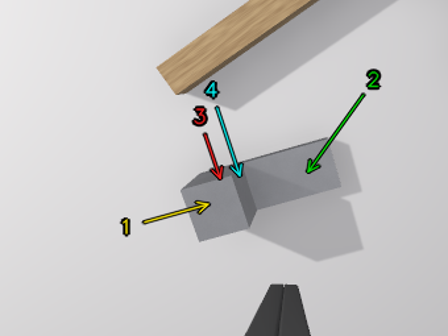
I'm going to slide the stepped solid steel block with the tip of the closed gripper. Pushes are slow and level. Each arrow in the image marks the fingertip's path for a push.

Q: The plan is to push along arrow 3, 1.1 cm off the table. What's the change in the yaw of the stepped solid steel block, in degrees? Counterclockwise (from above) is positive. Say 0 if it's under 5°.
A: 19
